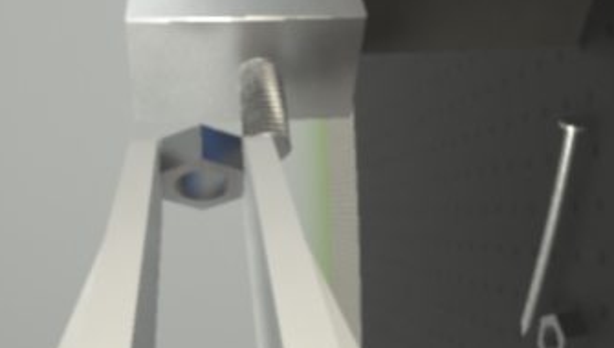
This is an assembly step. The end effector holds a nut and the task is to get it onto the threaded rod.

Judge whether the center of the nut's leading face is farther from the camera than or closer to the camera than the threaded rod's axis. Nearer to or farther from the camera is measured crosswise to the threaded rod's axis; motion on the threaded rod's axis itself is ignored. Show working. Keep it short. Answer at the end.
Leading end at (201, 150), threaded rod at (267, 150)
Gap along the axis ≈ 1.0 mm
Pushed straight on, it lands at (201, 147)
Its miss has a component of 7.0 px closer to the camera
Scale that way ≈ 3.26 px/mm
Offset = 7.0 / 3.26 = 2.1 mm
So: Closer
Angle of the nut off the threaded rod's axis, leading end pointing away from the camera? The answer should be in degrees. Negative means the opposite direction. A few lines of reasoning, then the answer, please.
If it were straight, the nut would be seen about 48° from end-on
It's seen about 54° from end-on
Its rear end leans 54 - 48 = 6° farther from the camera, so its leading end points closer to the camera
So: -6
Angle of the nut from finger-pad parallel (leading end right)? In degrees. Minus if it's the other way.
0
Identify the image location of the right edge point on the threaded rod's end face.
(290, 148)
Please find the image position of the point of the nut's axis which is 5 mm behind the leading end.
(202, 171)
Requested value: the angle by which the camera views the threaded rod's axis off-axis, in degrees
49 degrees
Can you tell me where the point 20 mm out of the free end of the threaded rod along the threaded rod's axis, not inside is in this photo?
(275, 229)
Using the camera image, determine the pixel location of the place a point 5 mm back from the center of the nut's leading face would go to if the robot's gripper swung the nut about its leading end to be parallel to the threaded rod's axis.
(201, 169)
